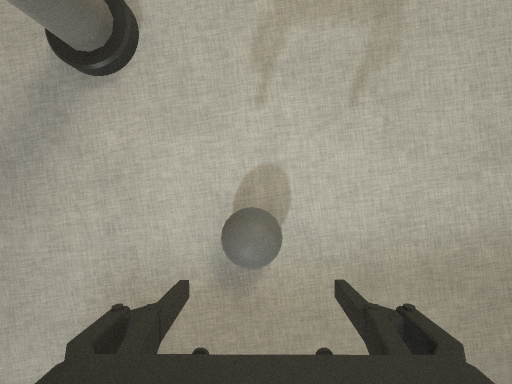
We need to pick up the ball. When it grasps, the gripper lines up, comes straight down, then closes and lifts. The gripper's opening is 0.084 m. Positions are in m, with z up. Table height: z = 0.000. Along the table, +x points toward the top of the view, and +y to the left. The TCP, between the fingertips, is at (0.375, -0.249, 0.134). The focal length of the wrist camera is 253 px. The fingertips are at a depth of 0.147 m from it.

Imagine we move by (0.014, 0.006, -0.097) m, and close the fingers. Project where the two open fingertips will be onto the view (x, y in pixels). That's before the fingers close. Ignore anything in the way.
(211, 233) and (298, 232)

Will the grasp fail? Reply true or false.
false
